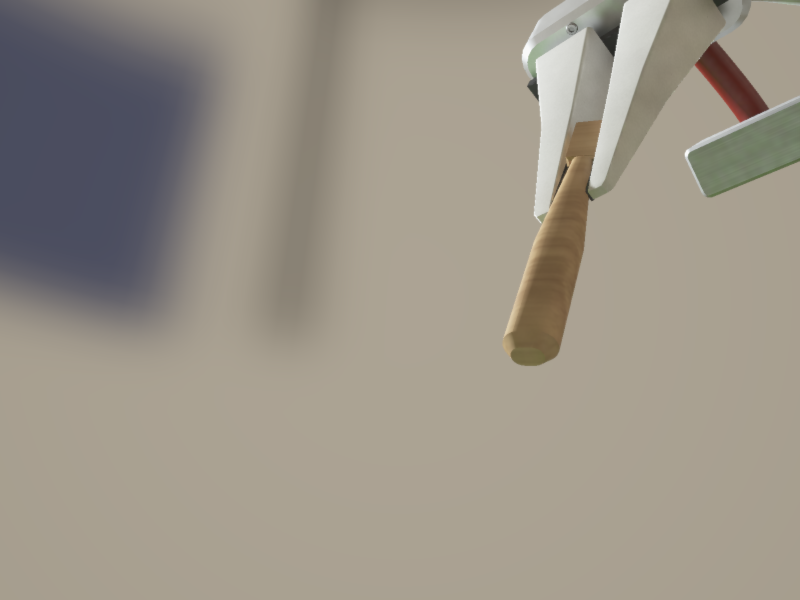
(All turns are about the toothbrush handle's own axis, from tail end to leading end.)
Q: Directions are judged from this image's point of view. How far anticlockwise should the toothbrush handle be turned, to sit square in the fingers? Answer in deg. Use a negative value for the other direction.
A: 26

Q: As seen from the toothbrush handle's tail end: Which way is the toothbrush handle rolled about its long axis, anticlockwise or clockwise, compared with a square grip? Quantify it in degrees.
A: anticlockwise, 26°

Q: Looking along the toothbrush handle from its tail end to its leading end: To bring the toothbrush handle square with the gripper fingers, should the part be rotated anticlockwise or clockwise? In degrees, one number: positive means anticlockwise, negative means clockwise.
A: -26
